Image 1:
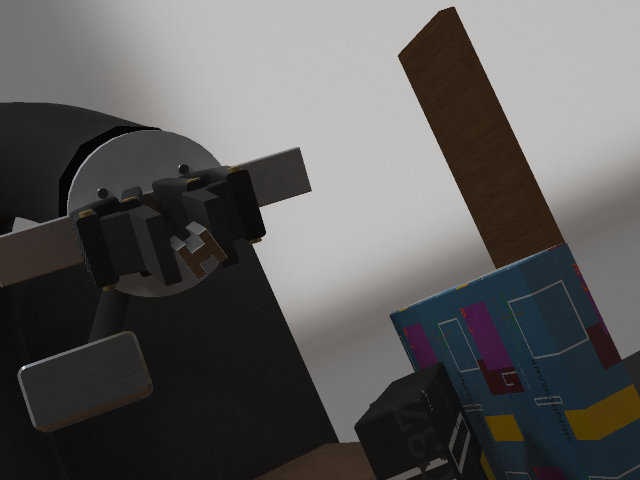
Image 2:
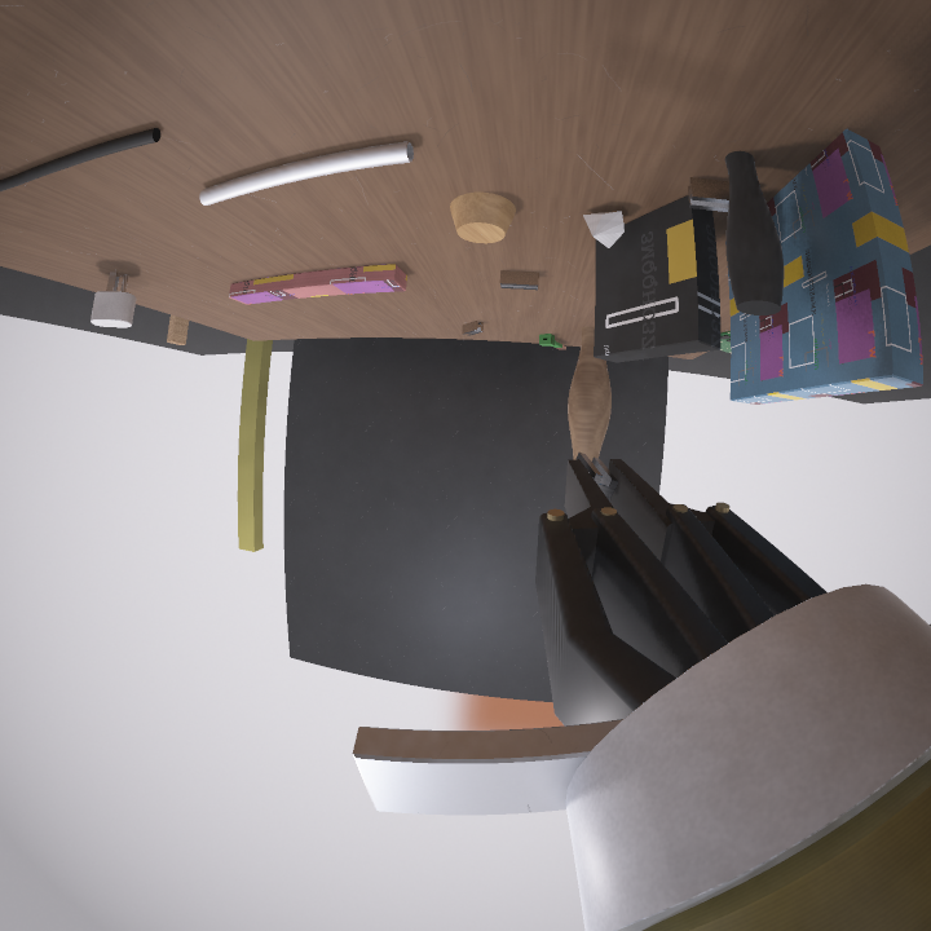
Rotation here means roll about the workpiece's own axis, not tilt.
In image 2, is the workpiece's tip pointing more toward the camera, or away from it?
Away
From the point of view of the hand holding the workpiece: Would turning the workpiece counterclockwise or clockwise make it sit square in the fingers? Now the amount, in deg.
19° counterclockwise
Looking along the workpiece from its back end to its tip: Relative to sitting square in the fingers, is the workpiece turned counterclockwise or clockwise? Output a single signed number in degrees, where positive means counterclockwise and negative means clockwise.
-19
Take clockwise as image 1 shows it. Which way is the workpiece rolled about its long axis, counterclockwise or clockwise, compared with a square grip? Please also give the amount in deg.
19° counterclockwise
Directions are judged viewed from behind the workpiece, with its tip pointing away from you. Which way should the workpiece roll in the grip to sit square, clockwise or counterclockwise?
Counterclockwise
